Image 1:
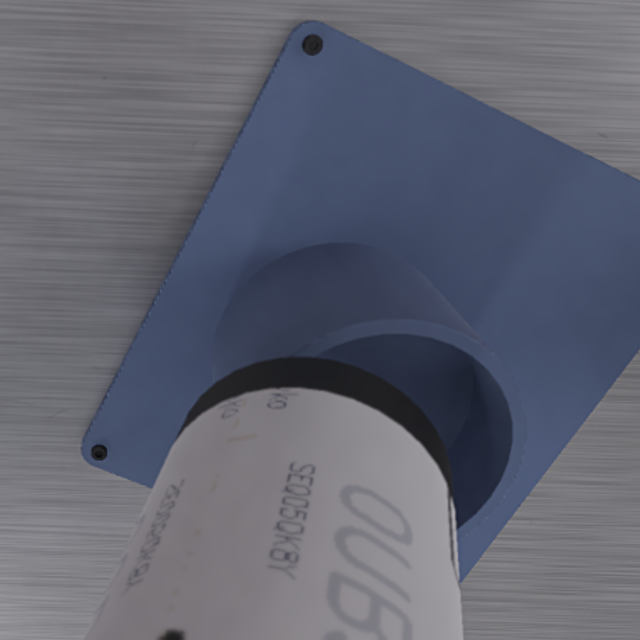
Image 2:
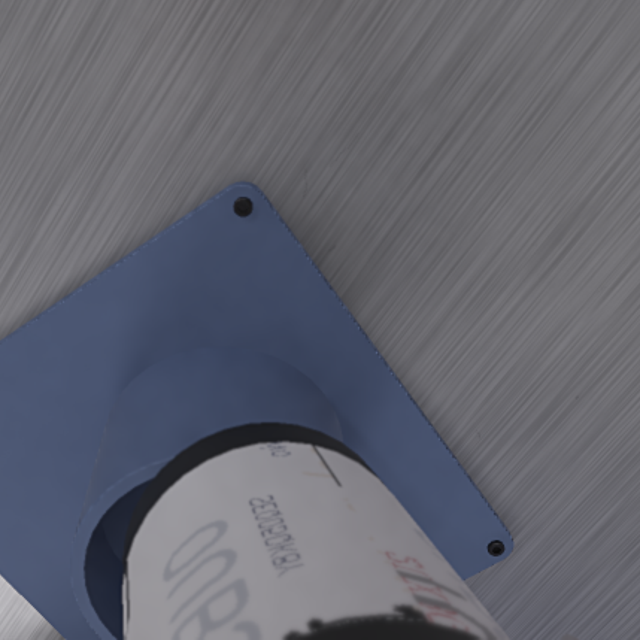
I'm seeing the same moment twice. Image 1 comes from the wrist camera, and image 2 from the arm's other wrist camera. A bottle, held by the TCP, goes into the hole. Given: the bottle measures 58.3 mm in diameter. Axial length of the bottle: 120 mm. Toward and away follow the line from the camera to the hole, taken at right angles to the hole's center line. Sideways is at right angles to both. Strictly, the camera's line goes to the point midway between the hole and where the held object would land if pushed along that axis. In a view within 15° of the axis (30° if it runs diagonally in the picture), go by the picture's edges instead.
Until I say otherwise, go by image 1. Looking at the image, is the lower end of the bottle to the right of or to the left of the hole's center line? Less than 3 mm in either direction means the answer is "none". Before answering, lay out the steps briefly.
Leading end at (308, 474), hole at (379, 452)
Gap along the axis ≈ 10.7 mm
Pushed straight in, it lands at (298, 448)
Its miss has a component of 72.3 px to the left
Scale that way ≈ 4.47 px/mm
Offset = 72.3 / 4.47 = 16.2 mm
=> Left
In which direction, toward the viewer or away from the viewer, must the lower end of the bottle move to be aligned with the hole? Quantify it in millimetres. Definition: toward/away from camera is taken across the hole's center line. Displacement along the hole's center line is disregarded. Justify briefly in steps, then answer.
Image 1: leading end at (308, 474), hole at (379, 452)
Image 2: leading end at (262, 553), hole at (215, 577)
Let g be the gap along the axis, d the offset away from image 1's camera, and s the offset to the right in image 1
s ≈ -16.2 mm
In image 1 it looks -1.9 mm out along the axis: 0.58 g + 0.81 d + 0.05 s = -1.9
In image 2 it looks 9.4 mm across the axis (right is positive): -1.0 d - 0.02 s = 9.4
Solving: g = 10.8 mm, d = -9.1 mm
=> Away, 9.1 mm
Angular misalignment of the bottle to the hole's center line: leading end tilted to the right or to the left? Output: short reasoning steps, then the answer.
Leading end at (308, 474)
30 mm back along its center line: (291, 561)
If it were straight, that would be at (341, 565)
The difference has a component of 43.4 px to the left
At about 5.39 px/mm, that's 43.4 / 5.39 = 8.1 mm
Its rear end leans asin(8.1 / 30) = 16° that way, so its leading end points to the right
=> Right
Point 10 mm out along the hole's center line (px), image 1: (392, 477)
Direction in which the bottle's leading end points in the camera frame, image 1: [0.29, -0.39, 0.87]
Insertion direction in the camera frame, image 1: [0.00, -0.40, 0.91]
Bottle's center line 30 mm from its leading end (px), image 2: (287, 621)
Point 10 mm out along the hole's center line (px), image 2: (213, 607)
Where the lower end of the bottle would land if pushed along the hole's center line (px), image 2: (261, 521)
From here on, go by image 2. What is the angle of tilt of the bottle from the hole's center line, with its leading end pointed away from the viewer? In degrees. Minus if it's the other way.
15
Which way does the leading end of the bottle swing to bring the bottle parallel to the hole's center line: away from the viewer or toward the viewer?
Toward
